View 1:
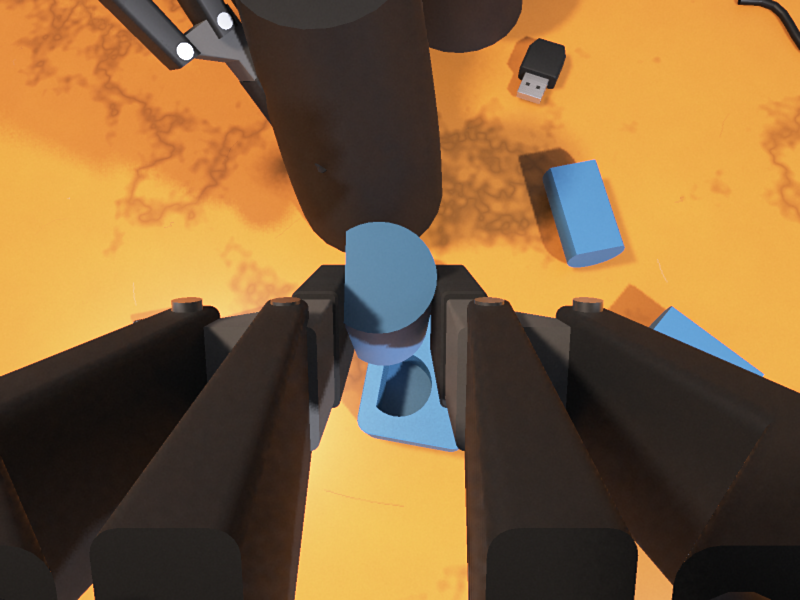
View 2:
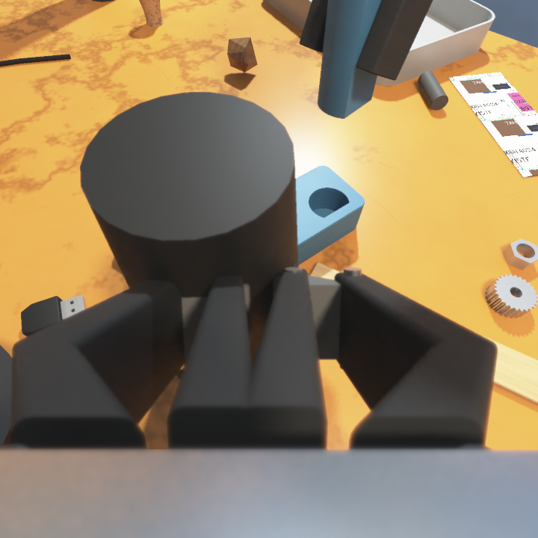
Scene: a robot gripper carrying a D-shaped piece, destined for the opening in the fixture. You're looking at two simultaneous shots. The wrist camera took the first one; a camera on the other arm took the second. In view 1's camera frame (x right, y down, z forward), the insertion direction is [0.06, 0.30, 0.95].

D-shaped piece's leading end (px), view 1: (383, 322)
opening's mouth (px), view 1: (399, 383)
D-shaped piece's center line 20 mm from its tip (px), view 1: (381, 303)
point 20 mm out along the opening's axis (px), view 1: (396, 375)
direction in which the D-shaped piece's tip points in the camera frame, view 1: [0.00, 0.26, 0.96]
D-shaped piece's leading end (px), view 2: (345, 103)
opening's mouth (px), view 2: (329, 202)
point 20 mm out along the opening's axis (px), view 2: (334, 178)
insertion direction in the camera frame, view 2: [-0.01, 0.51, 0.86]
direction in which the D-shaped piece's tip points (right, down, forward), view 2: [0.01, 0.57, 0.82]
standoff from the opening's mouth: 69.7 mm
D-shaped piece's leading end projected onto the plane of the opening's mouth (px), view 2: (323, 208)
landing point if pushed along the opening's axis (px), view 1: (398, 368)
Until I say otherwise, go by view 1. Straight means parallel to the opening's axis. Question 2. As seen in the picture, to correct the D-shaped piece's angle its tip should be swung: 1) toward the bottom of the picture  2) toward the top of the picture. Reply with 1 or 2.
1
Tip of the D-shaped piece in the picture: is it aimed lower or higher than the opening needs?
higher
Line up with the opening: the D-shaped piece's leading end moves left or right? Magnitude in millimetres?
0.3 mm right
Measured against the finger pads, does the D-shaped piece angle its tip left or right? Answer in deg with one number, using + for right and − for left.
0.0
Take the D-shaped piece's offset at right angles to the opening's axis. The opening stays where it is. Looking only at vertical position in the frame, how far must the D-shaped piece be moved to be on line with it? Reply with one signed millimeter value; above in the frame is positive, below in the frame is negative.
-6.1 mm
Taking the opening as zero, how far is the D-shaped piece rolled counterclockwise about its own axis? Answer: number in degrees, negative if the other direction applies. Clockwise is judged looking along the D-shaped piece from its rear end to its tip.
+10.2
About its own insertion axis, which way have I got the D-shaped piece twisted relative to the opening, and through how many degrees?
Counterclockwise, through 10.2 degrees.
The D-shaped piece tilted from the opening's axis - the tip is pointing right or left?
left
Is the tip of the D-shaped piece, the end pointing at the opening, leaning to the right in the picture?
No
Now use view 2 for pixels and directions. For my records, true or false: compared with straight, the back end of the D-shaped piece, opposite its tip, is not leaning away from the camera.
False
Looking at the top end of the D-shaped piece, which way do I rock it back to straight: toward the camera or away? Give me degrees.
Toward the camera, 3.2°
